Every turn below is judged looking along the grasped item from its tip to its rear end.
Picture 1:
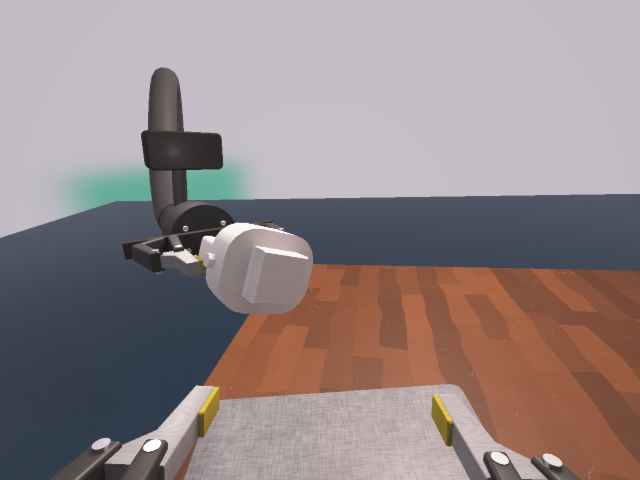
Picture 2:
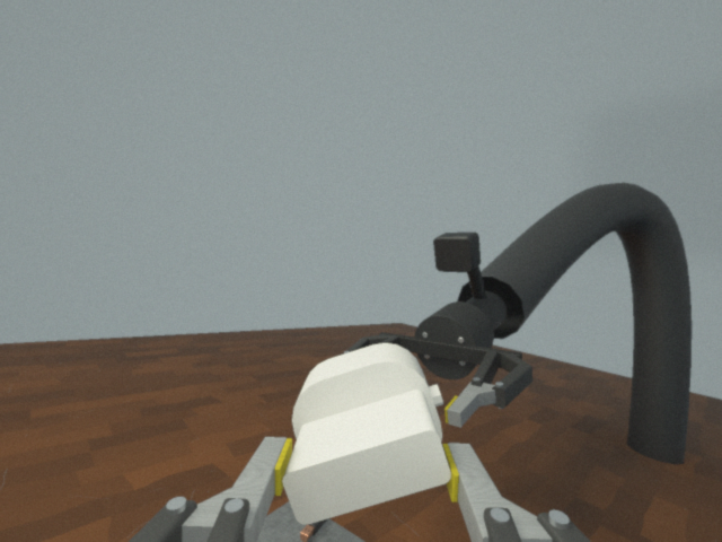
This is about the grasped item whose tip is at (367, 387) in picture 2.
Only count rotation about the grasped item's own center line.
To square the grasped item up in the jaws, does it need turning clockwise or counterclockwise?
counterclockwise
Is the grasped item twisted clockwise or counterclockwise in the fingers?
clockwise
